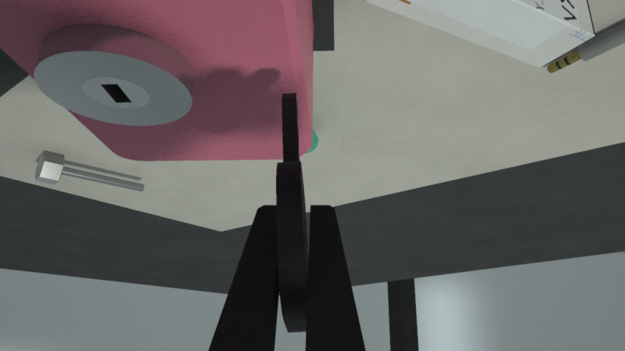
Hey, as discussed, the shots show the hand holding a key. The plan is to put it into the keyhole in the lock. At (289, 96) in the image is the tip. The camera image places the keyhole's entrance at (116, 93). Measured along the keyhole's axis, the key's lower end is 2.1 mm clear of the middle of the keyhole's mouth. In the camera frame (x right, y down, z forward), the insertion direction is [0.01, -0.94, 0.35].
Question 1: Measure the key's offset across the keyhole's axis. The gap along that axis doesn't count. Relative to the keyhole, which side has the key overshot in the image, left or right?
Right
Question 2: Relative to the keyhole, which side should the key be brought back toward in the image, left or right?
Left
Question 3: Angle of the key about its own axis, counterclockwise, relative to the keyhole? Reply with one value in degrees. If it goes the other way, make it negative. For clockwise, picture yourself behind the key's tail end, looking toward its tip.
-1.3
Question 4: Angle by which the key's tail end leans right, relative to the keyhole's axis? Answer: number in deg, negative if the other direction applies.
+1.2
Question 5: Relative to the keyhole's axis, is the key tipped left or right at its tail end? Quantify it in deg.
Right, 1.2 degrees
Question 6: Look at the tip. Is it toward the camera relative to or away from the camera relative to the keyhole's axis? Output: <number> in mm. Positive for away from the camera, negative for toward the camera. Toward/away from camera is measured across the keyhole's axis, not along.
-11.5
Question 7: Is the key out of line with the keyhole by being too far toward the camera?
Yes
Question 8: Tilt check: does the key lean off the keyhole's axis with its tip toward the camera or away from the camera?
Away
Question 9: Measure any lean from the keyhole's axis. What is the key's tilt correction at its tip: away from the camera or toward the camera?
The tip needs 8.8° toward the camera.
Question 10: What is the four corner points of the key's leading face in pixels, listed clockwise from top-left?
(282, 93), (296, 92), (296, 99), (283, 100)
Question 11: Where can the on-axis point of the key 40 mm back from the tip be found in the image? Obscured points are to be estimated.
(297, 304)
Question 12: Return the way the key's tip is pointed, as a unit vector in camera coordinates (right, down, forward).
[-0.05, -0.88, 0.48]
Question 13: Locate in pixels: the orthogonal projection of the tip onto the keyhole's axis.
(115, 102)
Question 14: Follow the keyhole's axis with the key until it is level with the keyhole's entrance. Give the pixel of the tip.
(289, 86)
